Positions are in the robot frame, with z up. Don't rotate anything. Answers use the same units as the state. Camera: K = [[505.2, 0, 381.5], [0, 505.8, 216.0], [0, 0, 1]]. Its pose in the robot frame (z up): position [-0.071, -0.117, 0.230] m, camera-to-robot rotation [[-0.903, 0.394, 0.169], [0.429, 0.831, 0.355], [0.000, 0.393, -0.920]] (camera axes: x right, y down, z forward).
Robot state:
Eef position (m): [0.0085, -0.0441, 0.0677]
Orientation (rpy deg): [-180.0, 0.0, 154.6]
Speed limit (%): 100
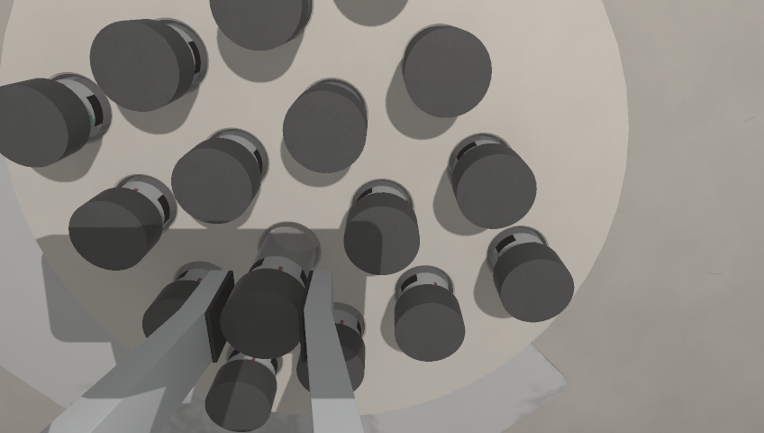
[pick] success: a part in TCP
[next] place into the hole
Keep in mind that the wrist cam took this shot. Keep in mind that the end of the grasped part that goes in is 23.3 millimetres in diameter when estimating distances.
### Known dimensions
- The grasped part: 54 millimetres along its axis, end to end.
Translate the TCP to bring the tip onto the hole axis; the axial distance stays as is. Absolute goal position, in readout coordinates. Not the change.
[0.0083, -0.0442, 0.0677]
